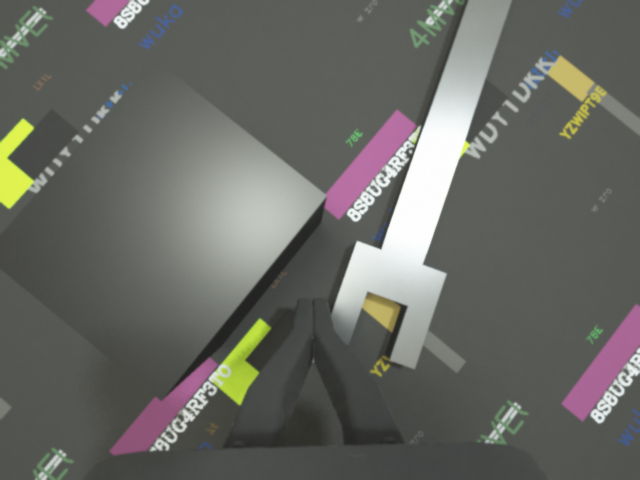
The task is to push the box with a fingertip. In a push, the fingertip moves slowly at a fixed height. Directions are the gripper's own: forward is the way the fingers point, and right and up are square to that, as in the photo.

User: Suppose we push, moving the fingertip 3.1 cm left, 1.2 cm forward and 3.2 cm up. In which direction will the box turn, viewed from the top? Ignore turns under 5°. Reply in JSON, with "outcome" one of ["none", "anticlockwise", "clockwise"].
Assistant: {"outcome": "anticlockwise"}

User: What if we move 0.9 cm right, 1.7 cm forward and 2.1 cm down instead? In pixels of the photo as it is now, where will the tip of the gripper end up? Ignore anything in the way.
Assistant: [329, 332]
